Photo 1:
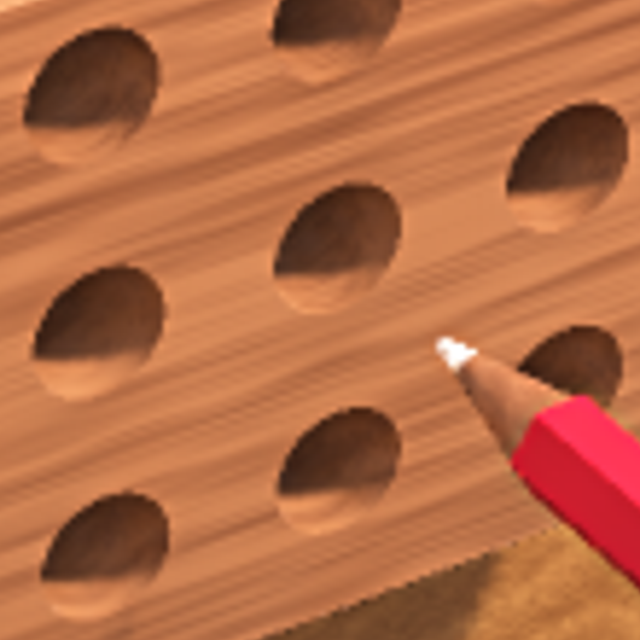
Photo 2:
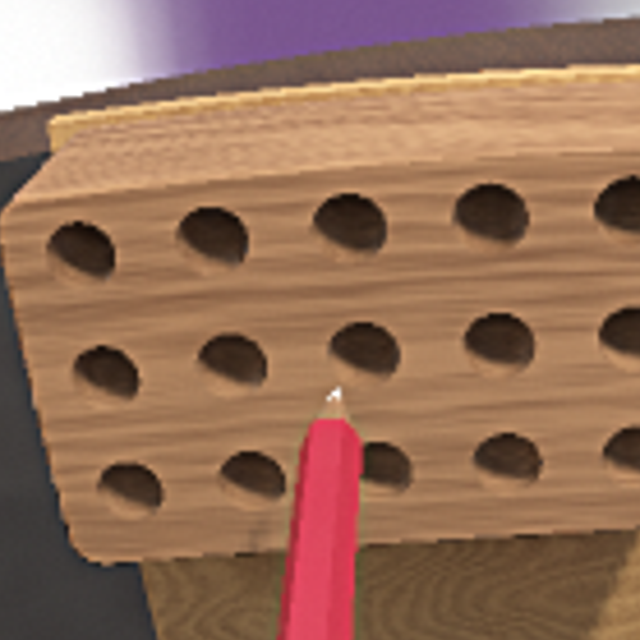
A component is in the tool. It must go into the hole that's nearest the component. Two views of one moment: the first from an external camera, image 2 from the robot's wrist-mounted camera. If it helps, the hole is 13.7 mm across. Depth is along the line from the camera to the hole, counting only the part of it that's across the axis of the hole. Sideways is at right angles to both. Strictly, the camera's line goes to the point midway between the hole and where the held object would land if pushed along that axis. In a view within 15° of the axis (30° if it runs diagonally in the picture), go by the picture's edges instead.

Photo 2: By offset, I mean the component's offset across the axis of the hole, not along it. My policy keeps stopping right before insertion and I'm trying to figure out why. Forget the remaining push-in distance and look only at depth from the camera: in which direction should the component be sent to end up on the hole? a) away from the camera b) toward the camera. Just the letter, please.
a
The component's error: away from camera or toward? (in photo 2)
Toward the camera.
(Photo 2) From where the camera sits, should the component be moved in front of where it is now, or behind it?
behind
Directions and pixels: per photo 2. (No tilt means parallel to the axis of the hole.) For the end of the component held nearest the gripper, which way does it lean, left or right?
right
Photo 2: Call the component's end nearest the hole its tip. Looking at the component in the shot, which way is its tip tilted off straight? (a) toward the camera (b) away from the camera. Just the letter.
a
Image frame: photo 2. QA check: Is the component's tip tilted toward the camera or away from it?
The tip is tilted 2° toward the camera.
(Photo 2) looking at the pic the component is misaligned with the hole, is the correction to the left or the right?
to the right
